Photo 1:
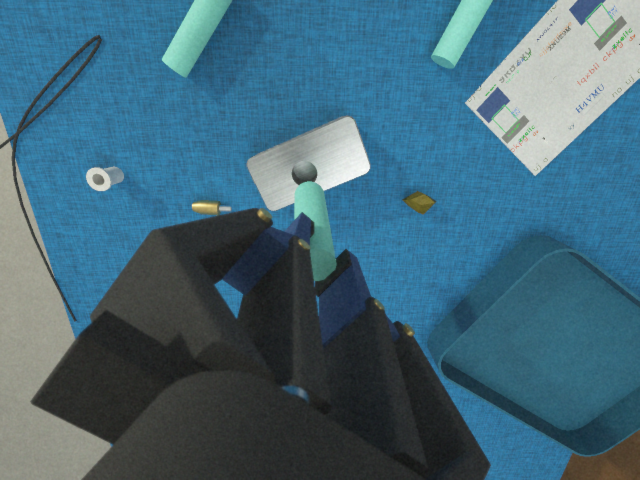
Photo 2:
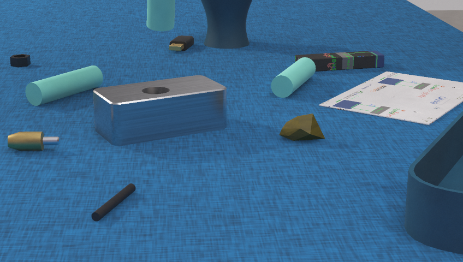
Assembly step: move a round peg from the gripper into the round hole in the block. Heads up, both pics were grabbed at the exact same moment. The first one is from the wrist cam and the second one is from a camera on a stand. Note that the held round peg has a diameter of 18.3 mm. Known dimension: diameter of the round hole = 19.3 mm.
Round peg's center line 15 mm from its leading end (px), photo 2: (161, 4)
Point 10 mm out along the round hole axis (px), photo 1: (304, 176)
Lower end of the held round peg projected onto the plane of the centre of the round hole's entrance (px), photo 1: (310, 181)
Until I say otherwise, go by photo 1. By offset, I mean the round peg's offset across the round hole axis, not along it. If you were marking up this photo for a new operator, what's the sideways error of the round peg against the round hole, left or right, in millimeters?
Right, 4.5 mm
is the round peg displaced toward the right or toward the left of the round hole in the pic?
toward the right
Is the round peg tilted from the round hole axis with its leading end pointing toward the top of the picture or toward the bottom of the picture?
Up
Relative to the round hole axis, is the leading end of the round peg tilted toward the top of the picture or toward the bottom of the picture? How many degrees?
Up, 13°
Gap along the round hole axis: 46.0 mm
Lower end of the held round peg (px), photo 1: (309, 195)
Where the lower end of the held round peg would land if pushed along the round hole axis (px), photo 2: (162, 92)
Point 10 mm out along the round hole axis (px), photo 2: (155, 76)
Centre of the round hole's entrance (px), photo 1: (304, 173)
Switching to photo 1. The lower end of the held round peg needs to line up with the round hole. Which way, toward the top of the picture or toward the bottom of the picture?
Up
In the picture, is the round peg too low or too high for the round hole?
It's too low in the picture.
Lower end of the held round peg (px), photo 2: (160, 25)
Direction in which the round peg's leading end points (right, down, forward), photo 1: [-0.06, -0.57, 0.82]
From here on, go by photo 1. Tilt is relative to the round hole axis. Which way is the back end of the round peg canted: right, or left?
It's canted right.
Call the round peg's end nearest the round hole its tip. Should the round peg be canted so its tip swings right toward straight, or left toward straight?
Right
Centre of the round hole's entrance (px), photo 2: (155, 90)
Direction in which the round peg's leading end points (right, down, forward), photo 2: [-0.08, 0.85, 0.52]
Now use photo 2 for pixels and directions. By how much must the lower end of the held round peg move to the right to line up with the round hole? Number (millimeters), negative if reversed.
-4.5
